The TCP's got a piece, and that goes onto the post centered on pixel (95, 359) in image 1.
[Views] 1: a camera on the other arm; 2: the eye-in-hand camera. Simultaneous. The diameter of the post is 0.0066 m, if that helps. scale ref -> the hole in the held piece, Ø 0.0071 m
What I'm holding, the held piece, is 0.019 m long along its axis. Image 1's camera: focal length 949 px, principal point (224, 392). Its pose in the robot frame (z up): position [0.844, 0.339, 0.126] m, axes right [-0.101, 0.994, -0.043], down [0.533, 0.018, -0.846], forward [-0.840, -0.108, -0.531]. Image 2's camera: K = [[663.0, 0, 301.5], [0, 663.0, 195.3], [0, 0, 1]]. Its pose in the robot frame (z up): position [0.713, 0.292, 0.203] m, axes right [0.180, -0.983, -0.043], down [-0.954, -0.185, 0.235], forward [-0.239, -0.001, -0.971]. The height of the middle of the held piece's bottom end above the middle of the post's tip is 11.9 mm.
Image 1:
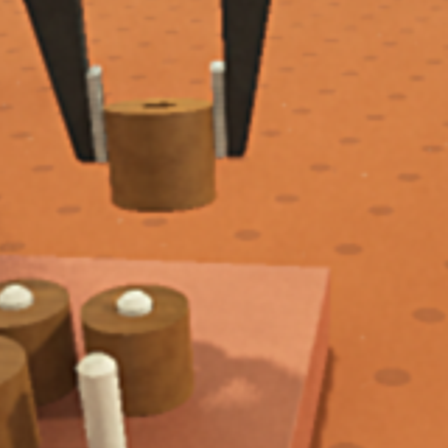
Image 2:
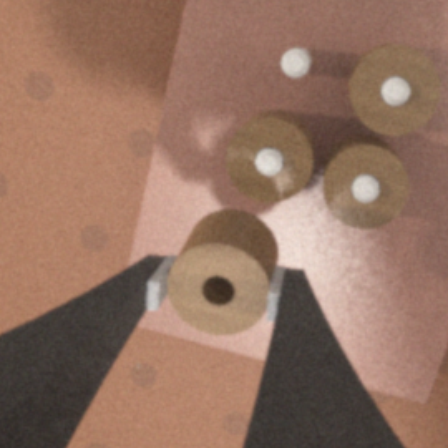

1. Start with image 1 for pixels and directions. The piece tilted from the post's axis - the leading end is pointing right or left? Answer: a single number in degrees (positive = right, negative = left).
-2

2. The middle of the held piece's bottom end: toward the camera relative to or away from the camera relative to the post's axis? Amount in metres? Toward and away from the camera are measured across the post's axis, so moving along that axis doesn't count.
Away, 0.0419 m

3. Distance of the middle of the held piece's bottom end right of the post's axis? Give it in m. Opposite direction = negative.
+0.0158

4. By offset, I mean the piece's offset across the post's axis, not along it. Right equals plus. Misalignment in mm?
15.8 mm

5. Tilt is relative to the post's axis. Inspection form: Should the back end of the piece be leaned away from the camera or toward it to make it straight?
The back end should be leaned 7° toward the camera.

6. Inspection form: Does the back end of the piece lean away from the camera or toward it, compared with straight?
The back end leans 7° away from the camera.

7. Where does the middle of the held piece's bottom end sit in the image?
(164, 200)

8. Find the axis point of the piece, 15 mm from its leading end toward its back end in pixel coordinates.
(159, 125)

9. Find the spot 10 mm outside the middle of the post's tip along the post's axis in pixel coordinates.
(88, 307)

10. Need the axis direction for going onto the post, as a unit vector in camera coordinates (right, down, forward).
[0.04, 0.85, 0.53]

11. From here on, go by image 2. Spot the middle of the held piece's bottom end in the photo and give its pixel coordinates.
(233, 251)

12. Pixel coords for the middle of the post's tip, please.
(295, 63)

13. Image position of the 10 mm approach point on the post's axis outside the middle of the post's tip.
(292, 65)

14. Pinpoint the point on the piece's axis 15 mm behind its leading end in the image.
(221, 281)

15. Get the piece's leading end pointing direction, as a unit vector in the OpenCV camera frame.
[0.07, -0.36, 0.93]

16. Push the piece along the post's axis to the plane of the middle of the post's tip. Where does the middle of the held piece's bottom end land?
(240, 236)

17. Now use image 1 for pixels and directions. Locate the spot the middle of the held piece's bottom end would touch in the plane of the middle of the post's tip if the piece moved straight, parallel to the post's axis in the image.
(168, 254)
